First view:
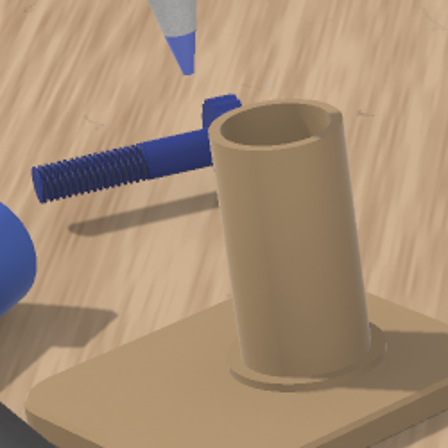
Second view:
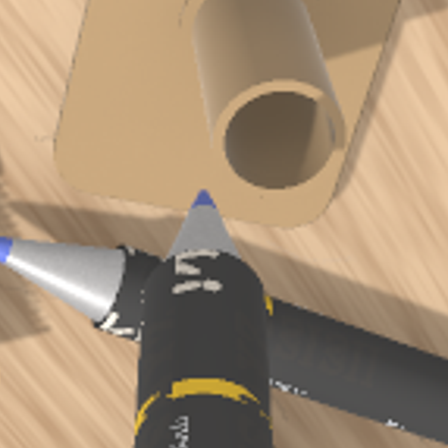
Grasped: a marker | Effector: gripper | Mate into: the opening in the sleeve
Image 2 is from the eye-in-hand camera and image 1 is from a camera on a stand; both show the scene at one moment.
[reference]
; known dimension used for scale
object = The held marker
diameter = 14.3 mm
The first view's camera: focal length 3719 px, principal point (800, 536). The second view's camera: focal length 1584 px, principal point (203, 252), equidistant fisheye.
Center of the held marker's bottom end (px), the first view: (188, 73)
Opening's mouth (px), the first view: (275, 124)
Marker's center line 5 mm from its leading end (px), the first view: (181, 37)
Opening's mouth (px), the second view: (279, 140)
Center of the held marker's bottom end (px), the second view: (203, 194)
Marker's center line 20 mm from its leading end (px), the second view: (203, 283)
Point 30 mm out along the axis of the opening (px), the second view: (312, 269)
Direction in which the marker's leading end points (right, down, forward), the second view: [0.00, -0.55, 0.84]
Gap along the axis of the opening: 7 mm
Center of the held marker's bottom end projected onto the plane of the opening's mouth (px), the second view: (199, 167)
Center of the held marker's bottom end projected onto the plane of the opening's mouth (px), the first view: (195, 122)
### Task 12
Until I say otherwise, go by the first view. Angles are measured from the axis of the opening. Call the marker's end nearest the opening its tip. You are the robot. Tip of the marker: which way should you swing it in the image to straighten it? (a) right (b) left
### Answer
b
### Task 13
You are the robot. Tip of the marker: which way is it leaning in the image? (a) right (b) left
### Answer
a
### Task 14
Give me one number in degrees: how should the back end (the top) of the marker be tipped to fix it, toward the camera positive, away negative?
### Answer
+3.3°
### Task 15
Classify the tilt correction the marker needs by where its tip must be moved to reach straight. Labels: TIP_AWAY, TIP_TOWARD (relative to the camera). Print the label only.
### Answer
TIP_AWAY
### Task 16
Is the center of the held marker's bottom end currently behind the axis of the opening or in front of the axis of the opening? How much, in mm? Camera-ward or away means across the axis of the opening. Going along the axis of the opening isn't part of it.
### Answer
Behind, 4 mm
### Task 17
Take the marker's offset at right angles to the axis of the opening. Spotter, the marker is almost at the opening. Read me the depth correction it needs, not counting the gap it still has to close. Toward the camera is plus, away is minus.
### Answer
+4 mm
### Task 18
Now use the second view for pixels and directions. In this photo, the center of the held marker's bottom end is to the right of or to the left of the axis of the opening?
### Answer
Left
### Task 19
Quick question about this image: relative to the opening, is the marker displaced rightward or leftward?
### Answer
It's displaced leftward.
